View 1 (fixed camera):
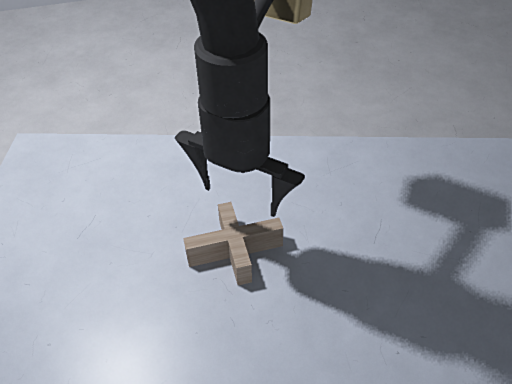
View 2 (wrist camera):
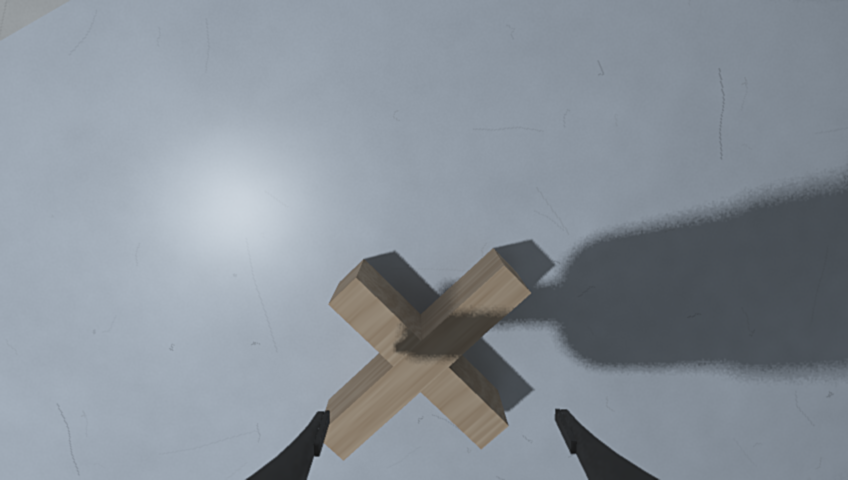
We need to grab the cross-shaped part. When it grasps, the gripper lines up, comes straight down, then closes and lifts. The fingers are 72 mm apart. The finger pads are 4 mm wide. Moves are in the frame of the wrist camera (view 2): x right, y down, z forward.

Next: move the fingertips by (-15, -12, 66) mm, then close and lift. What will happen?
It's held firmly, and lifts cleanly.

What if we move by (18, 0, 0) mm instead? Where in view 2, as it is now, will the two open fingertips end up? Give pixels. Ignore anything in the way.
(385, 415) and (609, 413)

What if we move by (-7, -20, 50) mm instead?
(334, 328) and (508, 327)

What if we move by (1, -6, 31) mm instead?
(346, 371) and (536, 370)

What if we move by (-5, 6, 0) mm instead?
(314, 435) and (538, 433)
